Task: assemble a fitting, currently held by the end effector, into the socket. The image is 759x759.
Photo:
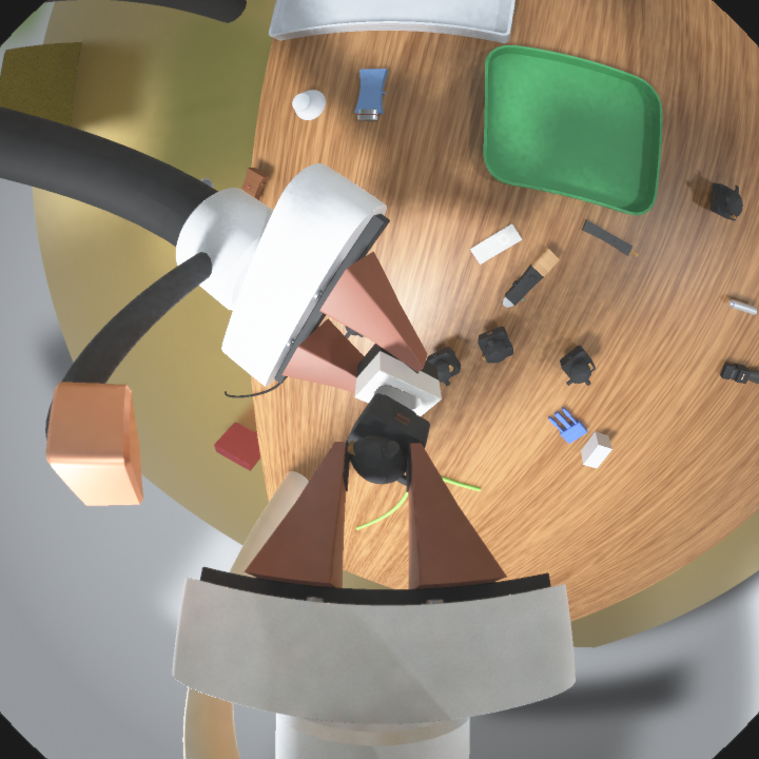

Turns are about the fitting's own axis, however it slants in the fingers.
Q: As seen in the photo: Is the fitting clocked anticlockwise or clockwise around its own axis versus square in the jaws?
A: Clockwise
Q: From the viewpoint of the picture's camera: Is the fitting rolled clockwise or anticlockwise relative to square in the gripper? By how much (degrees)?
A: Clockwise, 26 deg
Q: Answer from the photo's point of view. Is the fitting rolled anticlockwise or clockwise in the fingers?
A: Clockwise
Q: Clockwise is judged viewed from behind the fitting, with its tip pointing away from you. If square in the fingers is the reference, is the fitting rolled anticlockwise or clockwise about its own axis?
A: Clockwise
